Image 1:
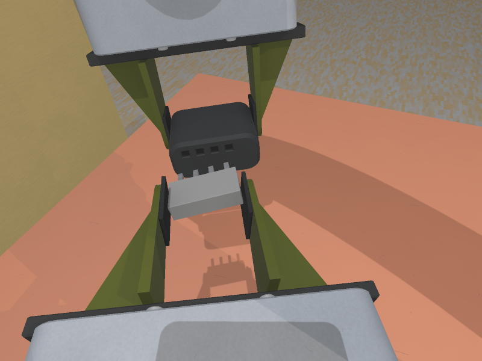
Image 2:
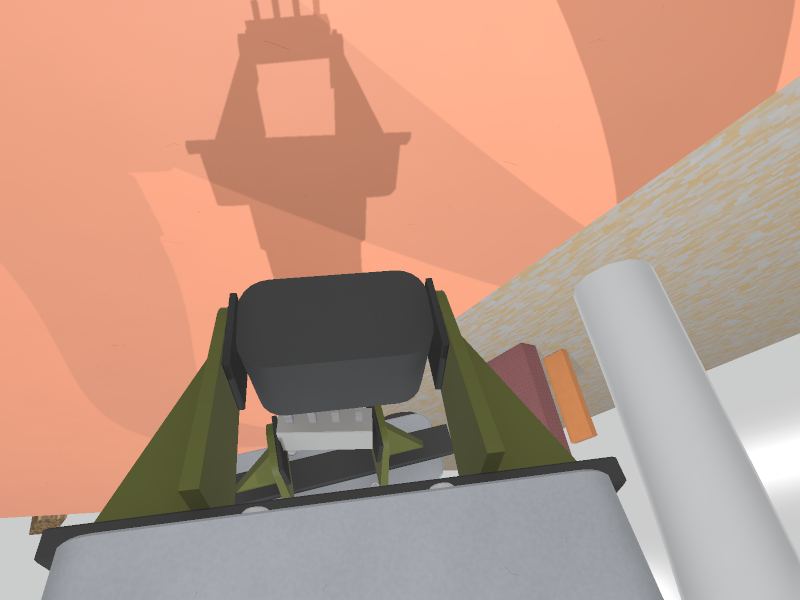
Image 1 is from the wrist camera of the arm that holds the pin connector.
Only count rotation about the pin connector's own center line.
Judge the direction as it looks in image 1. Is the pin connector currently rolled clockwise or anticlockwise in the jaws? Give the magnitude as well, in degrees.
Anticlockwise, 13°
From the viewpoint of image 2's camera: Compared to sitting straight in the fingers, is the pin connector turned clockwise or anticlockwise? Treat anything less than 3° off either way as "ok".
Clockwise
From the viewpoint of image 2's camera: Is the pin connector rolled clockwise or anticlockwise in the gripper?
Clockwise
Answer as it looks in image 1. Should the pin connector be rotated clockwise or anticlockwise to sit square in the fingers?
Clockwise
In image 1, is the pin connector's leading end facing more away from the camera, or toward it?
Away
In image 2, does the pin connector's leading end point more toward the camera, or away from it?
Toward
